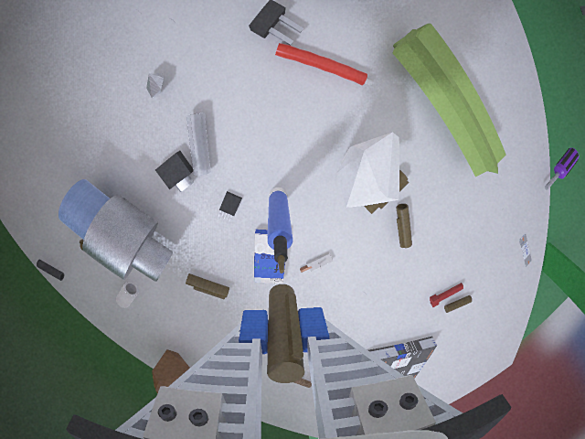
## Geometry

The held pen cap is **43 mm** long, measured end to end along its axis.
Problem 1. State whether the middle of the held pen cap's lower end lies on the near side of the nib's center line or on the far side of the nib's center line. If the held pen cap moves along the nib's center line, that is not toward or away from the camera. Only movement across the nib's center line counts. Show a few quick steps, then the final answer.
Leading end at (281, 294), nib at (281, 271)
Gap along the axis ≈ 12.8 mm
Pushed straight on, it lands at (281, 275)
Its miss has a component of 4.1 px to the far side
Scale that way ≈ 1.6 px/mm
Offset = 4.1 / 1.6 = 2.6 mm
Answer: Far side

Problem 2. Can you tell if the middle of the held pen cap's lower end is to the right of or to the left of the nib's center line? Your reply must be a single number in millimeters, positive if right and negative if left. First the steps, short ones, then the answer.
Leading end at (281, 294), nib at (281, 271)
Gap along the axis ≈ 12.8 mm
Pushed straight on, it lands at (281, 275)
Its miss has a component of 0.9 px left
Scale that way ≈ 2.1 px/mm
Offset = 0.9 / 2.1 = 0.4 mm
Answer: -0.4

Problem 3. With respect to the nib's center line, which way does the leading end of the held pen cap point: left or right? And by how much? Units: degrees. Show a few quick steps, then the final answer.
Leading end at (281, 294)
30 mm back along its center line: (284, 343)
If it were straight, that would be at (285, 351)
The difference has a component of 0.4 px left
At about 2.87 px/mm, that's 0.4 / 2.87 = 0.1 mm
Its tail end leans asin(0.1 / 30) = 0° that way
Answer: 0°

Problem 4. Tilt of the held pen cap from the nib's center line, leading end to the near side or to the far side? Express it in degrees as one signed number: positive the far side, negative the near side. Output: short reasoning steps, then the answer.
If it were straight, the held pen cap would be seen about 44° from end-on
It's seen about 36° from end-on
Its tail end leans 44 - 36 = 8° to the near side, so its leading end points to the far side
Answer: +8
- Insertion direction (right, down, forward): [-0.07, -0.46, 0.89]
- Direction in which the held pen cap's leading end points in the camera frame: [-0.06, -0.32, 0.95]
